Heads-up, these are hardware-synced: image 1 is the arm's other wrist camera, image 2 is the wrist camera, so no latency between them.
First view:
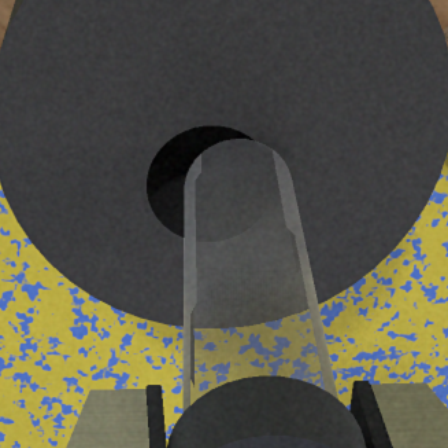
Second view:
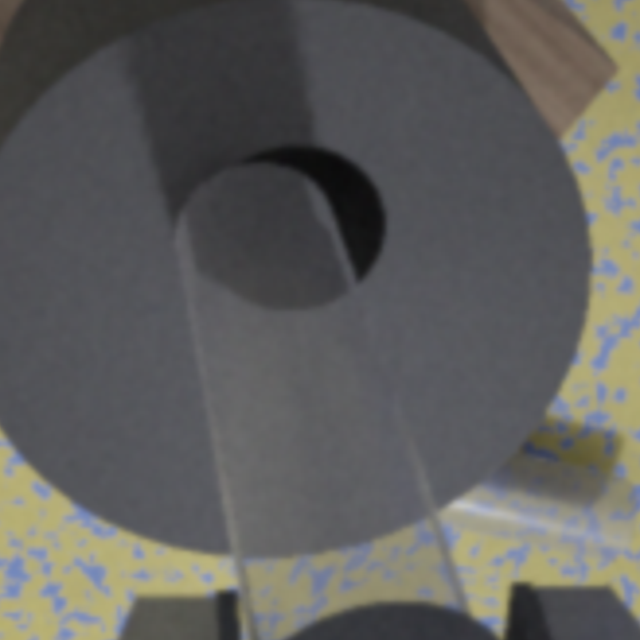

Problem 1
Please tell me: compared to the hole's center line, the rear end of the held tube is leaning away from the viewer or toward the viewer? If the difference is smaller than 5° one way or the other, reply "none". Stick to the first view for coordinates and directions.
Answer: none
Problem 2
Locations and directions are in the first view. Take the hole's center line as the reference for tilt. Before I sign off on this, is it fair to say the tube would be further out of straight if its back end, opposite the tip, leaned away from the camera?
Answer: No
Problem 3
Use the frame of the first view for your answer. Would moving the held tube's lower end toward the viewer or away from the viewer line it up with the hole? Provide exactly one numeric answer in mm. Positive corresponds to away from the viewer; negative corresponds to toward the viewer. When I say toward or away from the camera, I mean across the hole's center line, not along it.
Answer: -1.3
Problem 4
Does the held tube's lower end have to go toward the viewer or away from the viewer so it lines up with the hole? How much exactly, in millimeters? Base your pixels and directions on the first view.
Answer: toward, 1.3 mm
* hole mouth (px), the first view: (209, 185)
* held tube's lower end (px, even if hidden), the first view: (238, 188)
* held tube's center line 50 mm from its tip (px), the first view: (250, 315)
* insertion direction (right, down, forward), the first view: [0.01, -0.53, 0.85]
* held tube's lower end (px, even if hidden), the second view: (254, 230)
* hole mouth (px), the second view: (294, 229)
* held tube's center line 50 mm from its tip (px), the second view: (314, 456)
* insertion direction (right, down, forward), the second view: [-0.05, -0.58, 0.81]
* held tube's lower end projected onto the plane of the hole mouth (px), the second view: (253, 228)
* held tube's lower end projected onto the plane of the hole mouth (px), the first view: (237, 186)
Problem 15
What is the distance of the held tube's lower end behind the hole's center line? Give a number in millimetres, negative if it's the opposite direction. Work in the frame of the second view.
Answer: -1.5
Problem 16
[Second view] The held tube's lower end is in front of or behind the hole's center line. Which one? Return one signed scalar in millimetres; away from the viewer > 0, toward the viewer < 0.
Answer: -1.5
